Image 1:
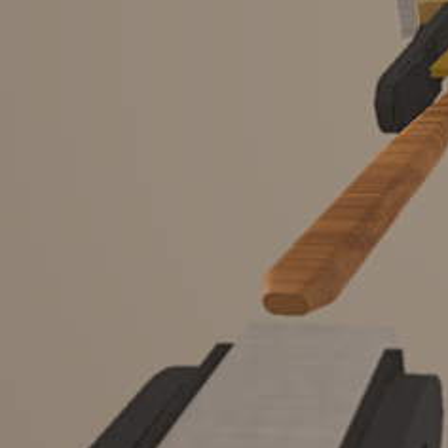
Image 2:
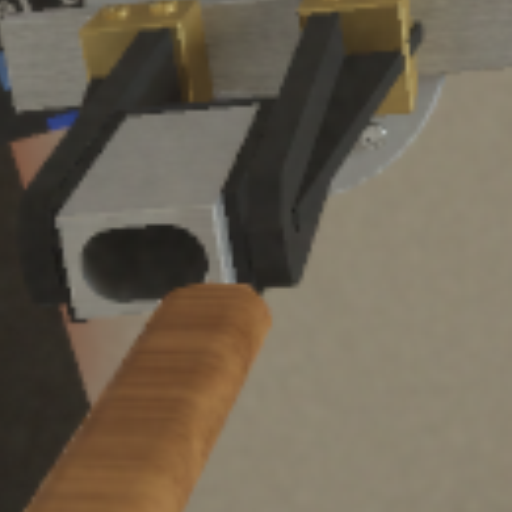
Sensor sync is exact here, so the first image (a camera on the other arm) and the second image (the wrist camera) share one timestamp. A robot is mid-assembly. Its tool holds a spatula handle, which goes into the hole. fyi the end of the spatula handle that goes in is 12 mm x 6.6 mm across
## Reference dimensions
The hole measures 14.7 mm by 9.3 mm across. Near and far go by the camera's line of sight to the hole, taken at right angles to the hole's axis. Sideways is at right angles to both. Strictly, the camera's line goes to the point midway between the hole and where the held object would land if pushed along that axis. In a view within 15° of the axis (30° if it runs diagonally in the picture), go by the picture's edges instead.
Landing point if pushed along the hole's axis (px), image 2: [240, 257]

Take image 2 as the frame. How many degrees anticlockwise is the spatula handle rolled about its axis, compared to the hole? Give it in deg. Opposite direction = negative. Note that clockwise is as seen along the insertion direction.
-4

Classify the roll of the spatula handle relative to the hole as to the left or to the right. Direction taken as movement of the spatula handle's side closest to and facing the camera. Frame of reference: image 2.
Right
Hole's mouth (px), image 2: [143, 263]
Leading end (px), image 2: [224, 299]
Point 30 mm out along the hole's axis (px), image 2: [75, 395]

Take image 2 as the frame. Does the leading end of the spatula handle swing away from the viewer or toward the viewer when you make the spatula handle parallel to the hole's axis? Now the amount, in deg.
3 deg away
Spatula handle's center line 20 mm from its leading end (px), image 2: [170, 395]
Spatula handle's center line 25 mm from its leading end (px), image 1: [363, 212]

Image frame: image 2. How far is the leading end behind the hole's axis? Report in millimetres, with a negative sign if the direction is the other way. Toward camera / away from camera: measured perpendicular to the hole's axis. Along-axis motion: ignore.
-5
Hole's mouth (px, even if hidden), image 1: [330, 362]
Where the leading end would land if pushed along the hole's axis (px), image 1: [246, 360]
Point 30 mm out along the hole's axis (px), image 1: [402, 231]
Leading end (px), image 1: [285, 304]
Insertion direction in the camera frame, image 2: [0.03, -0.32, 0.95]

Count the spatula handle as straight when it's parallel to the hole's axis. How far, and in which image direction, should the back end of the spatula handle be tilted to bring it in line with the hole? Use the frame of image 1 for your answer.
4° to the left

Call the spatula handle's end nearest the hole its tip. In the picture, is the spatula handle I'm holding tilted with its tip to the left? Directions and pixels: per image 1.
Yes

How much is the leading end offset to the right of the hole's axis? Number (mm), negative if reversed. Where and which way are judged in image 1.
-9

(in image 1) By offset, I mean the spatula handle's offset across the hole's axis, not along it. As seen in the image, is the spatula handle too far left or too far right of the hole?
Too far left
